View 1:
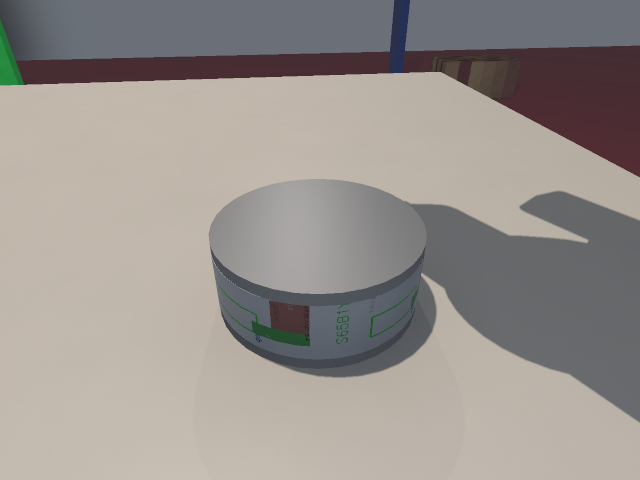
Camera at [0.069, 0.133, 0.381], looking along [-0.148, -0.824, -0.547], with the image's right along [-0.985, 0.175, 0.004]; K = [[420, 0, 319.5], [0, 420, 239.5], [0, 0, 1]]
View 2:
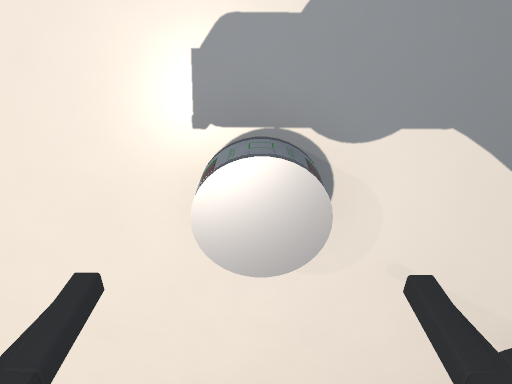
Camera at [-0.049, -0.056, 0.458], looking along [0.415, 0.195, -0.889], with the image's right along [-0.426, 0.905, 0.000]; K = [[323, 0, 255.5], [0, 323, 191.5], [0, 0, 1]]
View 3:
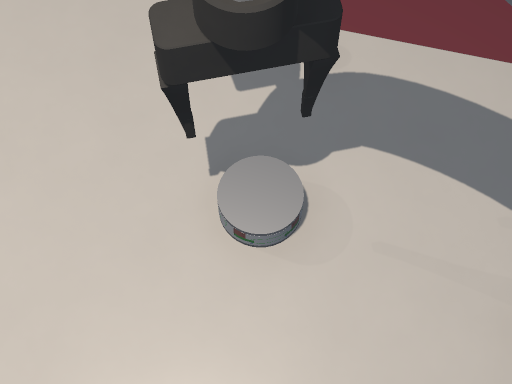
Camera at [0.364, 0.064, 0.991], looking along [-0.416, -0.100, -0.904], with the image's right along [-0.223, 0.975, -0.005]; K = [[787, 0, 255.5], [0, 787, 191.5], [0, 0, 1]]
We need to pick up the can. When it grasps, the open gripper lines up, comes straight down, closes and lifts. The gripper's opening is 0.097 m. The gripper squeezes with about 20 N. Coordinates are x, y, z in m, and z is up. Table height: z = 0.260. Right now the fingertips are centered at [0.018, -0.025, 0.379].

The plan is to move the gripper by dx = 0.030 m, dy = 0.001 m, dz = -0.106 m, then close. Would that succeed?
No
